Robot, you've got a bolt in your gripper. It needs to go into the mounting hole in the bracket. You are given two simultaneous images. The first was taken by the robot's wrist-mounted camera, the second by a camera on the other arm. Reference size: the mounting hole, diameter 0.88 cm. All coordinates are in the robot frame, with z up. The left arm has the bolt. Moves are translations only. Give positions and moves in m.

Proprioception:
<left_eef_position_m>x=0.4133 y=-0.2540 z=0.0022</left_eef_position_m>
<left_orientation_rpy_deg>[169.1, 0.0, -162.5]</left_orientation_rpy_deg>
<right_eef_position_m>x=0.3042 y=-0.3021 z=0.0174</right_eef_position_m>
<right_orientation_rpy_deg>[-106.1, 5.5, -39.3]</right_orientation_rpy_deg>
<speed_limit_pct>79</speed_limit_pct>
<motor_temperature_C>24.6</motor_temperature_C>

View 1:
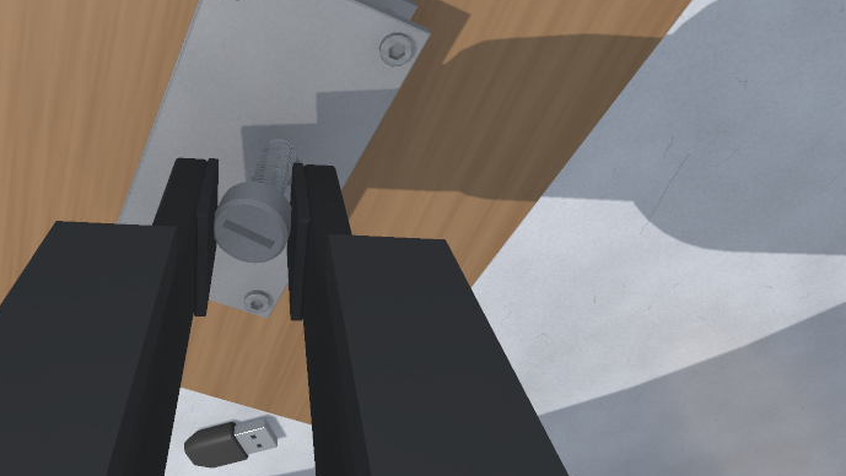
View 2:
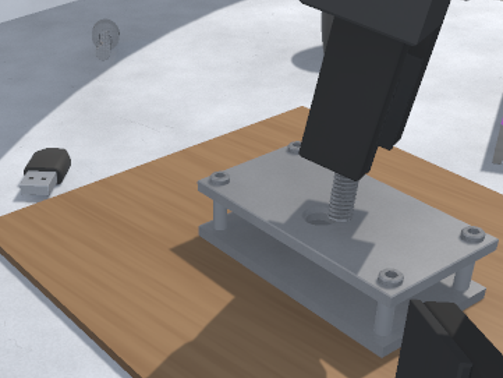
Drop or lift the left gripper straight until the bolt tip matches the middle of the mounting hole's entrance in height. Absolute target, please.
x=0.4133 y=-0.2540 z=0.0014
